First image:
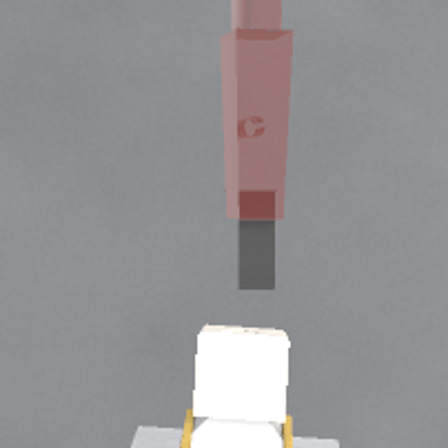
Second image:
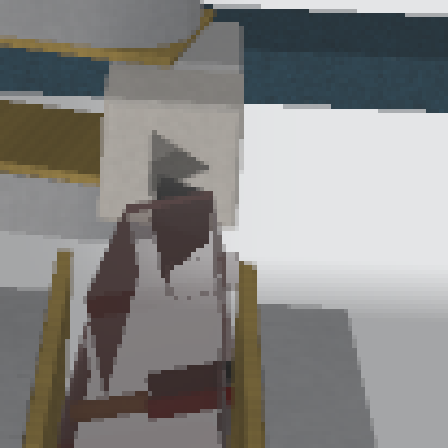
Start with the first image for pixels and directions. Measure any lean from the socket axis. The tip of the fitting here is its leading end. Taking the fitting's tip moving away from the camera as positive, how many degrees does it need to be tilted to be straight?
-2.3°
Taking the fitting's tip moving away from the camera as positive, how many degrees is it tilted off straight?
2.3°
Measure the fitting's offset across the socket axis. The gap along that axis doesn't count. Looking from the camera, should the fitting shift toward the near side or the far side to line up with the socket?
Near side
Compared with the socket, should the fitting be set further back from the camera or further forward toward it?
Further forward
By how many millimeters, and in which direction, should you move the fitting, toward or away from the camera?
0.9 mm toward the camera
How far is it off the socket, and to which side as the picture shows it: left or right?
0.8 mm to the right
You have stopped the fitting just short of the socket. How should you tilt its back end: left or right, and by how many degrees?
Right, 3.1°
